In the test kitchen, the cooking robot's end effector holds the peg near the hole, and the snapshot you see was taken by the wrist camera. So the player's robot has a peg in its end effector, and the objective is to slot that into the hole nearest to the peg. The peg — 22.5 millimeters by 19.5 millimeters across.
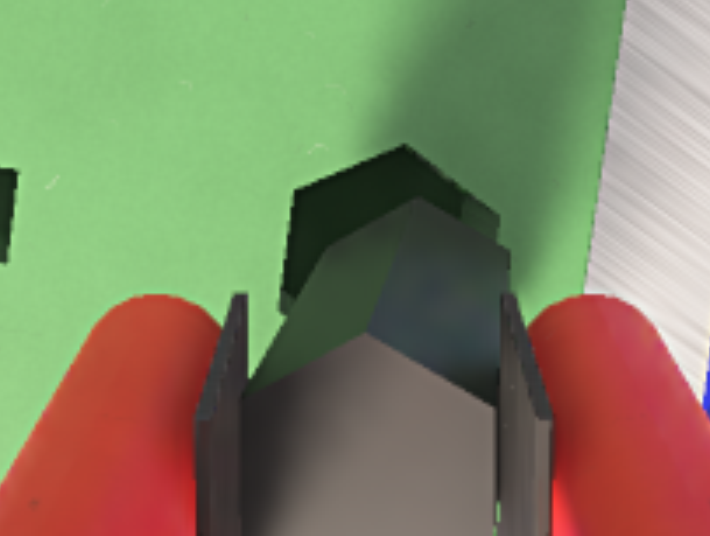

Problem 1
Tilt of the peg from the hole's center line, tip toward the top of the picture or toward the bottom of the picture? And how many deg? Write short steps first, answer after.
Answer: Tip at (417,300)
50 mm back along its center line: (378,434)
If it were straight, that would be at (495,391)
The difference has a component of 42.8 px toward the bottom of the picture
At about 12.16 px/mm, that's 42.8 / 12.16 = 3.5 mm
Its tail end leans asin(3.5 / 50) = 4° that way, so its tip points toward the top of the picture
Answer: Up, 4°

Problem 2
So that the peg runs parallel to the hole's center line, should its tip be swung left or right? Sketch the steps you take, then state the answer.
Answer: Tip at (417,300)
50 mm back along its center line: (378,434)
If it were straight, that would be at (495,391)
The difference has a component of 115.3 px left
At about 12.23 px/mm, that's 115.3 / 12.23 = 9.4 mm
Its tail end leans asin(9.4 / 50) = 11° that way, so its tip points right
Answer: Left

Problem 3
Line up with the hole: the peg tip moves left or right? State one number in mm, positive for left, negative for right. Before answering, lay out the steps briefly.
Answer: Tip at (417,300), hole at (389,263)
Gap along the axis ≈ 2.4 mm
Pushed straight in, it lands at (415,297)
Its miss has a component of 25.7 px right
Scale that way ≈ 9.22 px/mm
Offset = 25.7 / 9.22 = 2.8 mm
Answer: 2.8

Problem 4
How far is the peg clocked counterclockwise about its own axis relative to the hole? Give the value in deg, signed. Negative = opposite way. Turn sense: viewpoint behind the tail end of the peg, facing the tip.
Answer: 8

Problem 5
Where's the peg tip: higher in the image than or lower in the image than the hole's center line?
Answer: Lower

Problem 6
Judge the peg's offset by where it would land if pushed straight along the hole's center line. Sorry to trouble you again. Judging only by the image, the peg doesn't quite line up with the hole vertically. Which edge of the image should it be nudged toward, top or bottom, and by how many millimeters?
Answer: Top, 3.7 mm

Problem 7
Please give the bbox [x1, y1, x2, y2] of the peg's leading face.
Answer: [327, 202, 509, 396]

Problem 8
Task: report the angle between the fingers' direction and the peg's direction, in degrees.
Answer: 5°

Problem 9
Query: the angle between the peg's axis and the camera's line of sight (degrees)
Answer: 13°

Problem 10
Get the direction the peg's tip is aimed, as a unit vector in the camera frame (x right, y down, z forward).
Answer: [0.09, -0.17, 0.98]
